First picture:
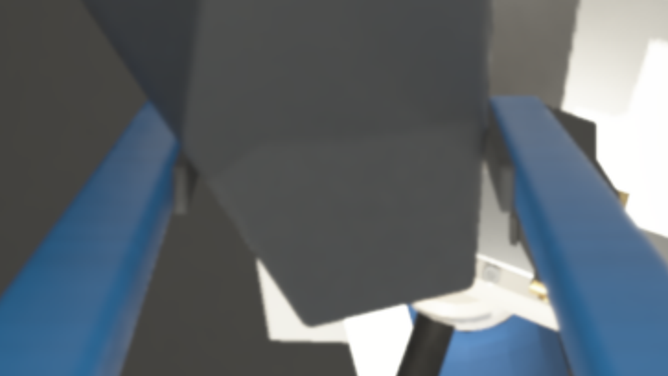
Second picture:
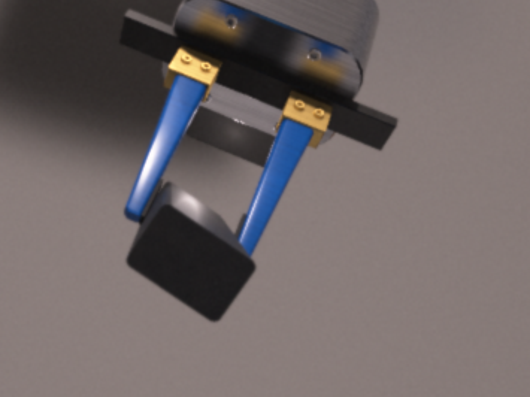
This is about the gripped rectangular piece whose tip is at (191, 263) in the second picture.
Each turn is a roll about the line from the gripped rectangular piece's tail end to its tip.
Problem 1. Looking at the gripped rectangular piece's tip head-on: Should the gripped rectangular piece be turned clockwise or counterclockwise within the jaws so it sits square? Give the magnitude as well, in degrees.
Counterclockwise, 11.9 degrees
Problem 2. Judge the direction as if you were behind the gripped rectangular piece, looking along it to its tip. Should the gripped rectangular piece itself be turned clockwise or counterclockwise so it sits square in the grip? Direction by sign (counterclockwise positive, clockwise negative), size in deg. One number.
-11.9
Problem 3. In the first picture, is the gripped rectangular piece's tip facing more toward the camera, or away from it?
Away
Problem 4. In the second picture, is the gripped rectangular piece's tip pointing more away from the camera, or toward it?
Toward
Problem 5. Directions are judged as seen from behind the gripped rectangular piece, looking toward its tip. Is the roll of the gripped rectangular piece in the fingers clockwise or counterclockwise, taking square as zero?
Counterclockwise
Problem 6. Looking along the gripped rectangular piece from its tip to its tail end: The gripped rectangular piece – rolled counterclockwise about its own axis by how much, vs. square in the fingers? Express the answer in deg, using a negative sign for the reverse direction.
-11.9
